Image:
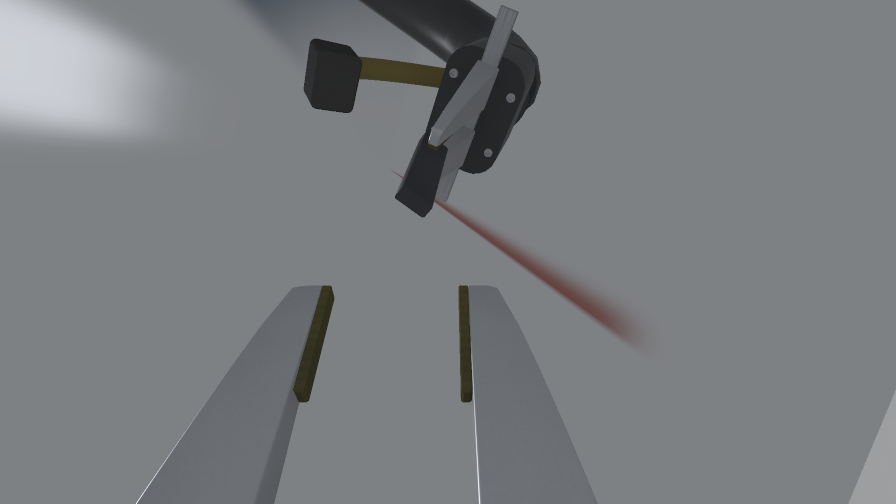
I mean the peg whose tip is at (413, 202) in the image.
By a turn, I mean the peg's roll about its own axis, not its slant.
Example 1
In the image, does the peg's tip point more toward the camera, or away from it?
Toward
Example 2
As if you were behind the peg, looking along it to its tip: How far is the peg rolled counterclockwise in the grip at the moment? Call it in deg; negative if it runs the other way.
19
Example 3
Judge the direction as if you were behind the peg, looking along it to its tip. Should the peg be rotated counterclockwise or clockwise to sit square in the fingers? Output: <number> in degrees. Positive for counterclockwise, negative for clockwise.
-19
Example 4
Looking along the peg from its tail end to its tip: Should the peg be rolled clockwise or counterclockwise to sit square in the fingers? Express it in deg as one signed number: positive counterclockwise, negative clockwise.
-19
